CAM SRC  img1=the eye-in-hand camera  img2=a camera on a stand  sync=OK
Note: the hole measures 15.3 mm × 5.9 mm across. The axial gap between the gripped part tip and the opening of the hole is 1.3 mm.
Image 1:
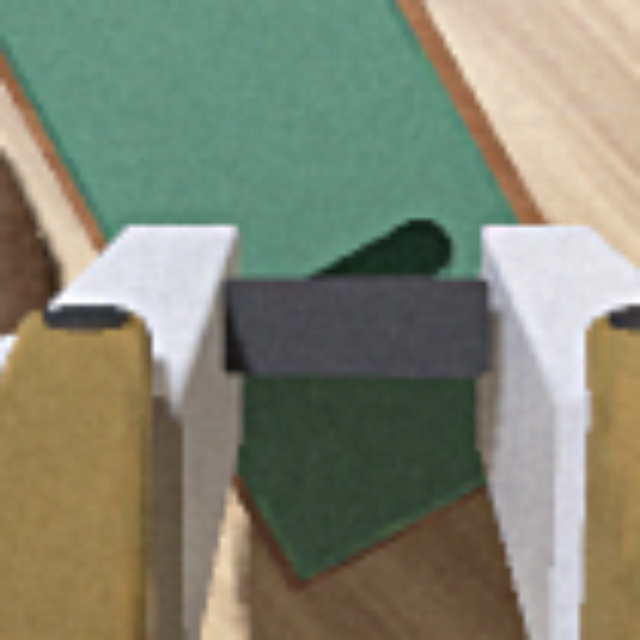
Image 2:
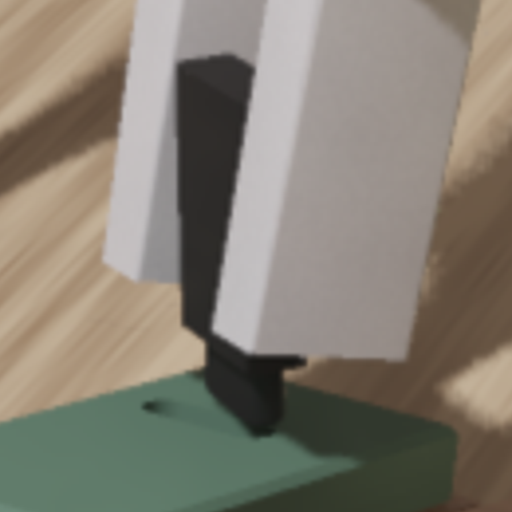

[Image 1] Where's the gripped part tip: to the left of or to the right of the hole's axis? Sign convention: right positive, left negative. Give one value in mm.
0.0
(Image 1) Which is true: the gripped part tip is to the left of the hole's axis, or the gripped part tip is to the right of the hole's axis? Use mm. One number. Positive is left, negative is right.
0.0
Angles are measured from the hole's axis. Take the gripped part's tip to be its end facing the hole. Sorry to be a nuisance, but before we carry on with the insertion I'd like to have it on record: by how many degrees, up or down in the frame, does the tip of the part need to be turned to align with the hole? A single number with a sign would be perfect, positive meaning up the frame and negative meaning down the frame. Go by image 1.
+8°
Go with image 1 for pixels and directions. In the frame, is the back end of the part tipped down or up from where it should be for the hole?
up
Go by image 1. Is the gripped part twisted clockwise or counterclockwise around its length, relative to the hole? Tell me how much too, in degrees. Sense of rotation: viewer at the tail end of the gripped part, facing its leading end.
clockwise, 29°
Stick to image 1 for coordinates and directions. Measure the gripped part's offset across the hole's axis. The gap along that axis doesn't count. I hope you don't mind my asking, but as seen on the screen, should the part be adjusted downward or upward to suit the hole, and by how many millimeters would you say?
Upward, 3.9 mm
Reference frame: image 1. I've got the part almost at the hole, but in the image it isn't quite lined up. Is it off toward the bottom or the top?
bottom
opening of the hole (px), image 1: (369, 282)
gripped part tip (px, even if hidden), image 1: (368, 331)
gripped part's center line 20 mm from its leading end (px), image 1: (361, 329)
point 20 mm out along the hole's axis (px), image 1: (373, 313)
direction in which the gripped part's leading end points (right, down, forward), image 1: [0.06, 0.14, 0.99]
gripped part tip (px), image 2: (244, 404)
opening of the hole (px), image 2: (208, 419)
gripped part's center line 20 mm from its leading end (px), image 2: (241, 214)
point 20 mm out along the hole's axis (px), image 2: (227, 223)
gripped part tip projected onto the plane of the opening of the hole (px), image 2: (243, 417)
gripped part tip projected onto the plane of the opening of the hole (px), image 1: (368, 329)
